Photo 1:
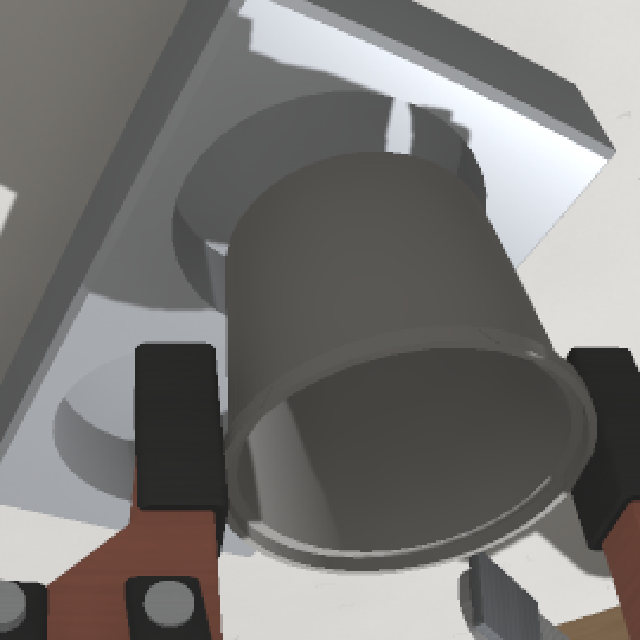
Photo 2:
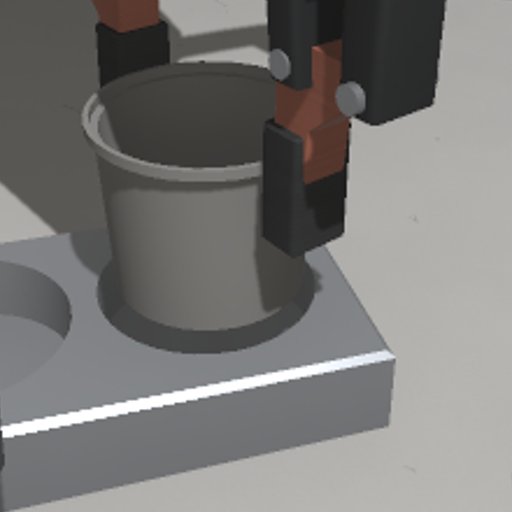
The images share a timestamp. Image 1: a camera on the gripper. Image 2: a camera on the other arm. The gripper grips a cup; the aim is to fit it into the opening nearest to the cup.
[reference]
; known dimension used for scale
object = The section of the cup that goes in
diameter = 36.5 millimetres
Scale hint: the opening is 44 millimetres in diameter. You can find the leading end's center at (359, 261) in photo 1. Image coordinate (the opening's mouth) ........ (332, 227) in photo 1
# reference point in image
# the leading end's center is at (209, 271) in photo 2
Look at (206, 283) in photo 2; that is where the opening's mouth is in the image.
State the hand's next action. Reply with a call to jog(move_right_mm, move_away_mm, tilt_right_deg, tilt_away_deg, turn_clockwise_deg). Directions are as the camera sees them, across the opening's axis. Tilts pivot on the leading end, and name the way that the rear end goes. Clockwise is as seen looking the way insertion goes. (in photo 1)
jog(-2.5, -2.4, 0, 0, 0)
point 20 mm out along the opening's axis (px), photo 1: (356, 332)
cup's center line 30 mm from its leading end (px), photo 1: (402, 438)
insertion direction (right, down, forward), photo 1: [0.00, -0.77, 0.64]
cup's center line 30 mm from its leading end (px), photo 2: (207, 136)
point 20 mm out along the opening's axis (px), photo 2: (204, 198)
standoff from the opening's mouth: 5.3 mm
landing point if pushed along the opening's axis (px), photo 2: (210, 293)
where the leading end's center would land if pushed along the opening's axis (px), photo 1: (352, 235)
